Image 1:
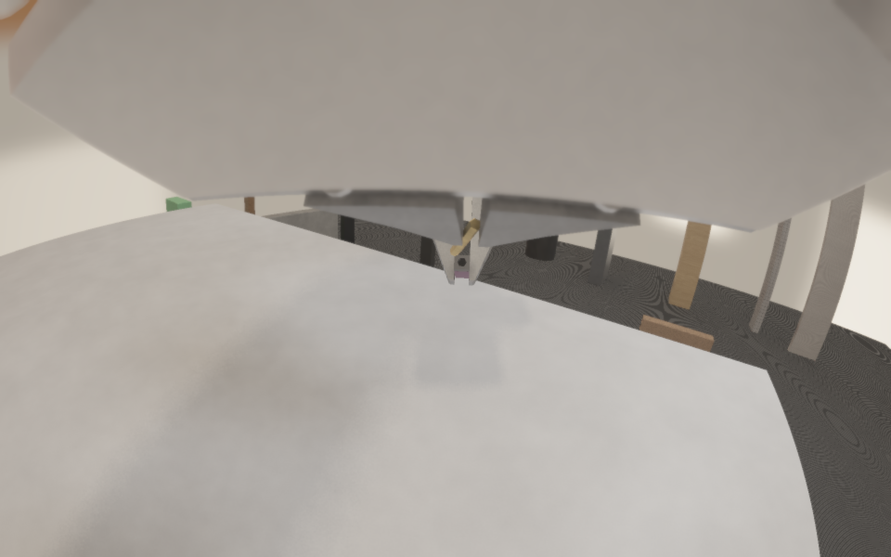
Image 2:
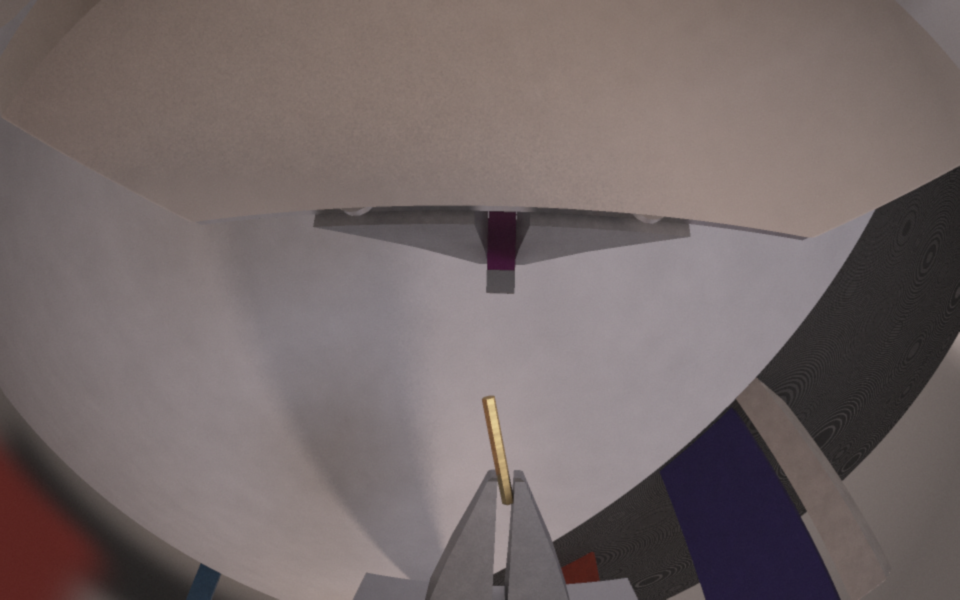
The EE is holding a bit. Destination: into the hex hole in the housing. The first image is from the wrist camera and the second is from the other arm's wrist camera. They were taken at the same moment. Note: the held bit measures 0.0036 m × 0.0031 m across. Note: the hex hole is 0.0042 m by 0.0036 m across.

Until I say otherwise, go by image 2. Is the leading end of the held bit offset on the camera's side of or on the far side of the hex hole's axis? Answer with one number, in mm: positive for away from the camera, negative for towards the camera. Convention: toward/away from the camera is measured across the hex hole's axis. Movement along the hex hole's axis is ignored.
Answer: 2.1
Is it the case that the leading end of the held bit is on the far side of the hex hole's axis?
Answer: Yes
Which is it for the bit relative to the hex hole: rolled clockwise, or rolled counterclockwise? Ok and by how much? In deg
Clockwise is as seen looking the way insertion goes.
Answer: Hard to tell from this view: somewhere between 40.0 deg clockwise and 11.0 deg clockwise. I'd look again from closer, or from another side.
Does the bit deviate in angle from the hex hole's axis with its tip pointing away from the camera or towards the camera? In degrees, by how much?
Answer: 0.4 deg away
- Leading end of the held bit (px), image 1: (454, 251)
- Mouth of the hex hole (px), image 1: (461, 262)
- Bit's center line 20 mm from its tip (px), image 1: (466, 236)
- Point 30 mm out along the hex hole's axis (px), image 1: (461, 244)
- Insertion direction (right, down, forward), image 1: [0.04, 0.16, 0.99]
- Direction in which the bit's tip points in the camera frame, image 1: [-0.17, 0.15, 0.97]
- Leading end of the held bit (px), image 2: (488, 397)
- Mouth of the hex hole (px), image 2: (500, 293)
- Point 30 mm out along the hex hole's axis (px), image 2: (496, 410)
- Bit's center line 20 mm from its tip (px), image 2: (501, 465)
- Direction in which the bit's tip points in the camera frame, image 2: [-0.18, -0.98, 0.03]
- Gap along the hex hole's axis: 26.9 mm
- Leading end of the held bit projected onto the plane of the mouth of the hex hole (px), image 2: (491, 293)
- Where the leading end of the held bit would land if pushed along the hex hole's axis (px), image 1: (456, 266)
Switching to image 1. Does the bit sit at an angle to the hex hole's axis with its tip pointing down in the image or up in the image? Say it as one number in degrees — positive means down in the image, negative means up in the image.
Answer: -0.4
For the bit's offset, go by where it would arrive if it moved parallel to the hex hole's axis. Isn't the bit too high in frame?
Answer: No
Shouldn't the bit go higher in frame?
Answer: Yes
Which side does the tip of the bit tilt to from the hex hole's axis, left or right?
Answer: Left
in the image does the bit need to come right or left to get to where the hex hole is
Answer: right
